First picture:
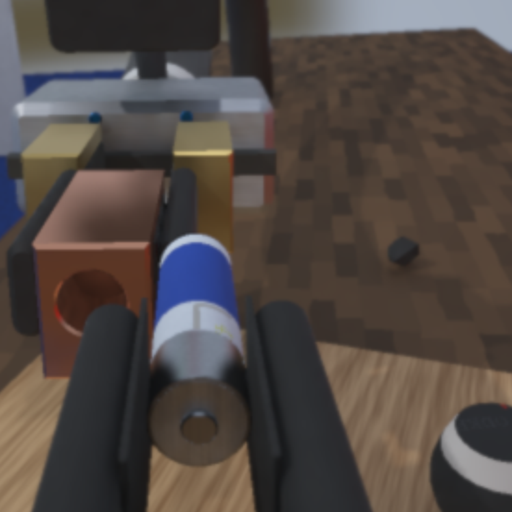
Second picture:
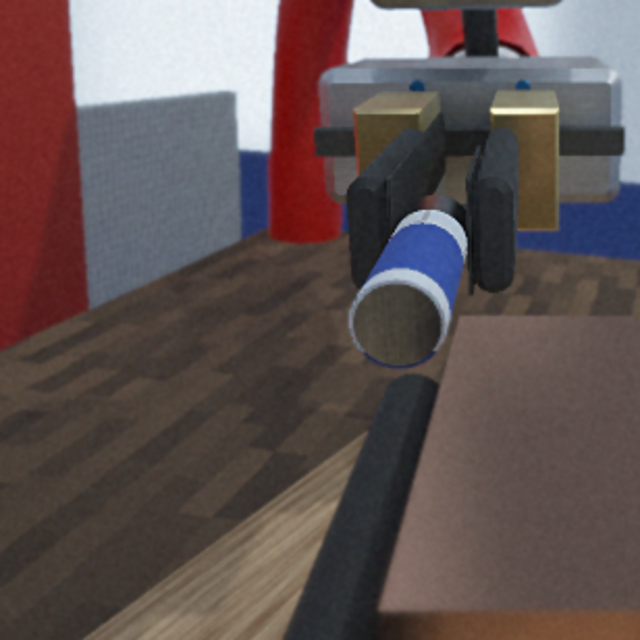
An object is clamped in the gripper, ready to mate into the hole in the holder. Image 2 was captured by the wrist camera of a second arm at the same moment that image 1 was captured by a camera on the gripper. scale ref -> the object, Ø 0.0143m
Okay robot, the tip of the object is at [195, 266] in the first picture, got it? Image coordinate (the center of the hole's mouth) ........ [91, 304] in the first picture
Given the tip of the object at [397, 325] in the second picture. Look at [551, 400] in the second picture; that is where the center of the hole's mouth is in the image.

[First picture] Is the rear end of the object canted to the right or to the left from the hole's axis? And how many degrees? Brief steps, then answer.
Tip at [195, 266]
50 mm back along its center line: [199, 423]
If it were straight, that would be at [190, 422]
The difference has a component of 8.5 px to the right
At about 7.45 px/mm, that's 8.5 / 7.45 = 1.1 mm
Its rear end leans asin(1.1 / 50) = 1° that way, so its tip points to the left
Answer: 1 deg right

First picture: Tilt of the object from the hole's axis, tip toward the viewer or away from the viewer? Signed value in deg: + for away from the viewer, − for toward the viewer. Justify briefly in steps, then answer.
Tip at [195, 266]
50 mm back along its center line: [199, 423]
If it were straight, that would be at [190, 422]
The difference has a component of 0.0 px toward the viewer
At about 6.53 px/mm, that's 0.0 / 6.53 = 0.0 mm
Its rear end leans asin(0.0 / 50) = 0° that way
Answer: 0

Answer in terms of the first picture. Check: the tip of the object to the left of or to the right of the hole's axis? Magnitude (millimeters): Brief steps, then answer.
Tip at [195, 266], hole at [91, 304]
Gap along the axis ≈ 3.7 mm
Pushed straight in, it lands at [195, 259]
Its miss has a component of 93.9 px to the right
Scale that way ≈ 4.76 px/mm
Offset = 93.9 / 4.76 = 19.7 mm
Answer: 19.7 mm right

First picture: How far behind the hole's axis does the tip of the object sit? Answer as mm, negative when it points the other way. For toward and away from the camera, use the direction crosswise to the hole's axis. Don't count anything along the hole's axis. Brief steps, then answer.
The first picture: tip at [195, 266], hole at [91, 304]
The second picture: tip at [397, 325], hole at [551, 400]
Let g be the gap along the axis, d the offset away from the first picture's camera, and s the offset to the right in the first picture
s ≈ 19.7 mm
In the first picture it looks -13.2 mm out along the axis: 0.48 g + 0.87 d - 0.12 s = -13.2
In the second picture it looks 10.7 mm out along the axis: 0.49 g - 0.85 d - 0.18 s = 10.7
Solving: g = 3.8 mm, d = -14.6 mm
Answer: -14.6

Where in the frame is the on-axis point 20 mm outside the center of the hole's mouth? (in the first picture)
[74, 354]

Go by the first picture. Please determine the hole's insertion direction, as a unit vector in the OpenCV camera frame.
[0.01, -0.24, 0.97]

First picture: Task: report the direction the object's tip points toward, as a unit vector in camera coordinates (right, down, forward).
[-0.01, -0.25, 0.97]

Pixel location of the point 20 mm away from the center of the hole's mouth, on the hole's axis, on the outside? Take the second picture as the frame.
[551, 340]

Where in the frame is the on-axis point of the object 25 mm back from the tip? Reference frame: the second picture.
[420, 267]

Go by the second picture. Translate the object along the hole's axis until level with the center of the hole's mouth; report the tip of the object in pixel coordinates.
[392, 336]
